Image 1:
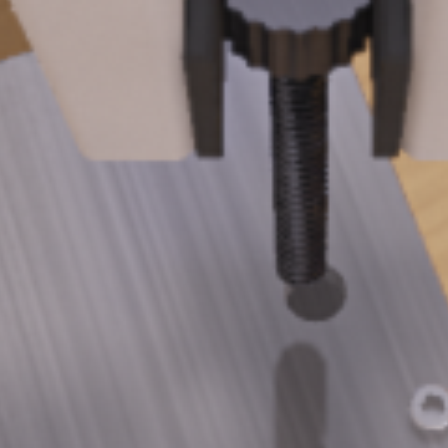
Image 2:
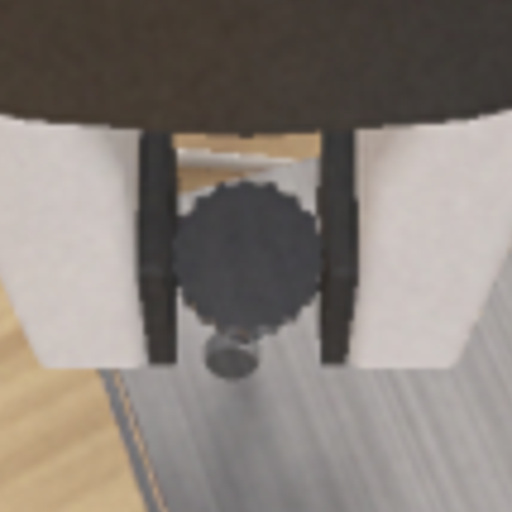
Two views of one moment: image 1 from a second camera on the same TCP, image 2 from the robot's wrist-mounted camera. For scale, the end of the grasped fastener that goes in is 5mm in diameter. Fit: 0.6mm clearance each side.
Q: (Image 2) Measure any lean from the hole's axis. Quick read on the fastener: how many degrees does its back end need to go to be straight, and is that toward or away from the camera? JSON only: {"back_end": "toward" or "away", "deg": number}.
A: {"back_end": "away", "deg": 19}
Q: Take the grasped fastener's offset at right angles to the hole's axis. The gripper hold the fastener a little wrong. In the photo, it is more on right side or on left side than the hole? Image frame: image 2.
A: Right side
